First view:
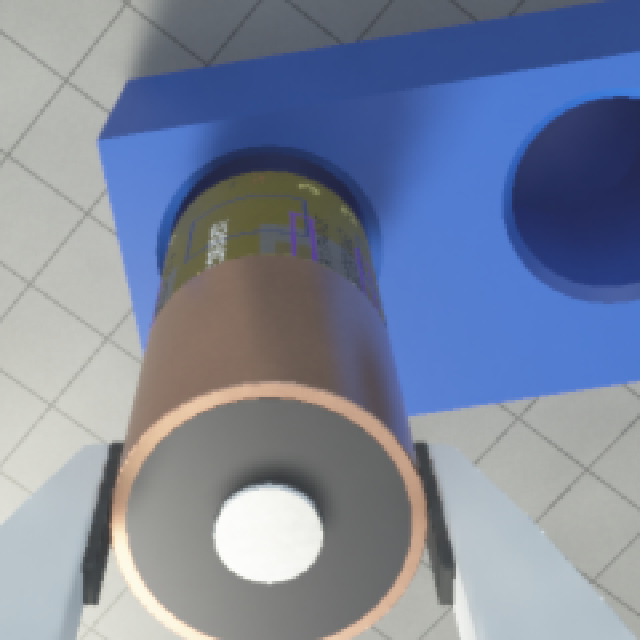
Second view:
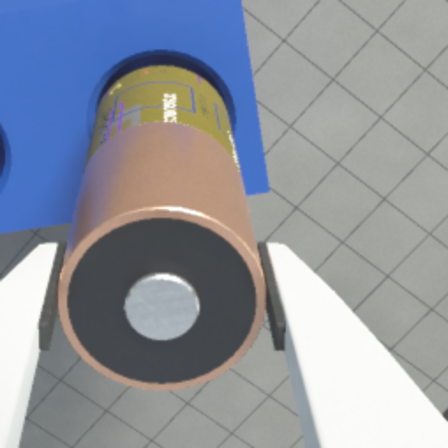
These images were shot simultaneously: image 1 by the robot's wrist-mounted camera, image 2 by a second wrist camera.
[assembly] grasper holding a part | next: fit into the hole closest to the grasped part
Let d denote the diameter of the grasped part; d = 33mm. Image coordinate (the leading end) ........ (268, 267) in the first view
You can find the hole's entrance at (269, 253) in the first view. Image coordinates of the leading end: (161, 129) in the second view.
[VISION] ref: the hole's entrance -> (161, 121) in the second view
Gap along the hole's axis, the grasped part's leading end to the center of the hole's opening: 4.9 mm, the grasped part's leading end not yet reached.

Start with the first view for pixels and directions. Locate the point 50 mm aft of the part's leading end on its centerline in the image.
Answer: (268, 460)
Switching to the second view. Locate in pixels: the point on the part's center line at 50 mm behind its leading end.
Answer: (161, 259)
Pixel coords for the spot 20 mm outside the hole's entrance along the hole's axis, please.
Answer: (161, 160)
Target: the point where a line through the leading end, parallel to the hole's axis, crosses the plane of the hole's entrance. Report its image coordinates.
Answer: (161, 120)
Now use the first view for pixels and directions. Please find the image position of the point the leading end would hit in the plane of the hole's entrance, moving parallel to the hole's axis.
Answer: (268, 254)
